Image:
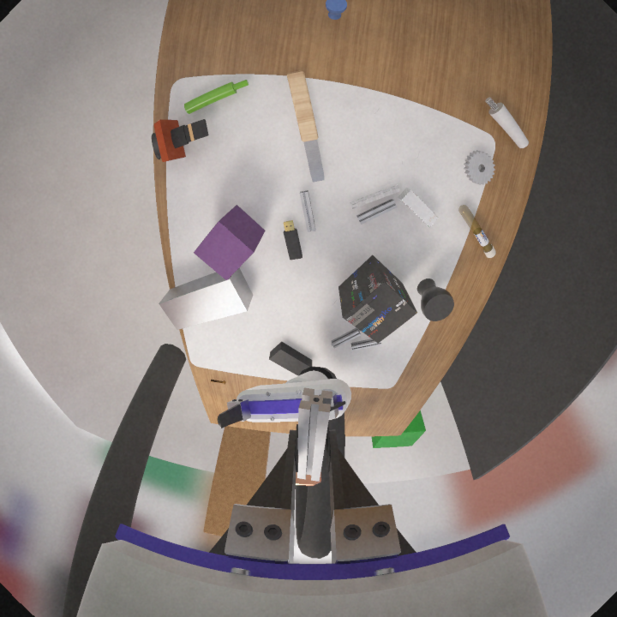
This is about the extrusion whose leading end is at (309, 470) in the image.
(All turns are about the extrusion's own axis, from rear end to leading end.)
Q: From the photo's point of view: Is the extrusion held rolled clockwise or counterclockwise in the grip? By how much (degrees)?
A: Clockwise, 9°
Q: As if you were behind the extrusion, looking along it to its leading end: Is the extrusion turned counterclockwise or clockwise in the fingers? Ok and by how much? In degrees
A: Clockwise, 9°
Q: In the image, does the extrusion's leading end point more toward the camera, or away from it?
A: Away
